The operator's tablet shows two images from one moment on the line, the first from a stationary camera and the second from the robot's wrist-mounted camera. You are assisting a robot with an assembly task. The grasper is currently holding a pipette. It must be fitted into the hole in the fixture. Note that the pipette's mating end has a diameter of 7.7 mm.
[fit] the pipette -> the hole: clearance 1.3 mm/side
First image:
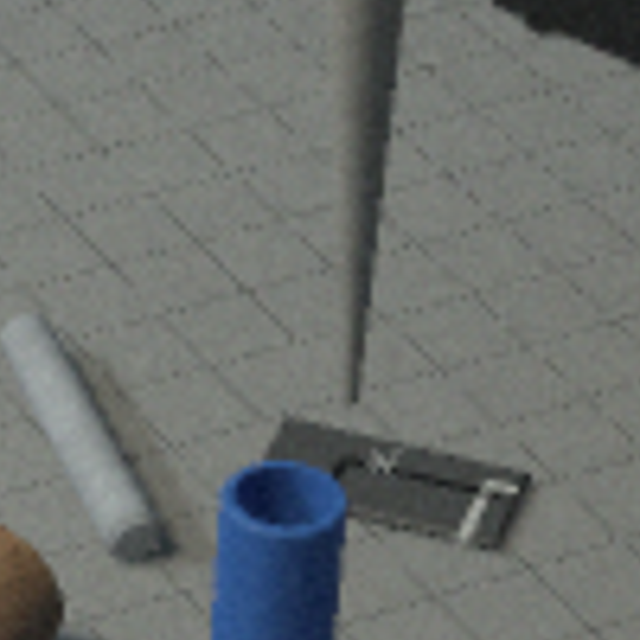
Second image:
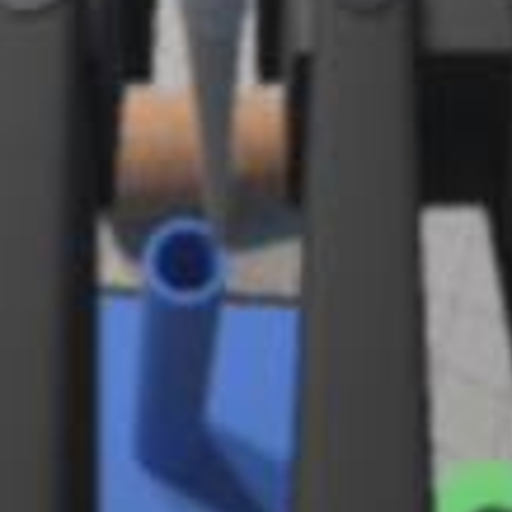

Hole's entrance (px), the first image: (284, 496)
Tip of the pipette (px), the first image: (350, 401)
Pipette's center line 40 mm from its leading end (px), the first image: (363, 65)
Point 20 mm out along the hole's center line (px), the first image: (298, 331)
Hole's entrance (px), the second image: (186, 260)
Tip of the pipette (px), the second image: (216, 247)
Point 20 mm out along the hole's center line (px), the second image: (195, 185)
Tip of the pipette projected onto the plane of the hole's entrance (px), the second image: (211, 289)
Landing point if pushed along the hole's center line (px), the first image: (341, 496)

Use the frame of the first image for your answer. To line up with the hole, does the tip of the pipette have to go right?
No

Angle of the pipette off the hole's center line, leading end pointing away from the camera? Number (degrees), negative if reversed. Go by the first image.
4

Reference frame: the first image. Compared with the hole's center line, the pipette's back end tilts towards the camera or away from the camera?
Towards

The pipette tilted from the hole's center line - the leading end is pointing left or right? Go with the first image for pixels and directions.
Right

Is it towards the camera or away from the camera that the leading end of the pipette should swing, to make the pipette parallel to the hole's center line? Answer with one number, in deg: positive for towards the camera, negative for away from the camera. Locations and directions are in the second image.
1
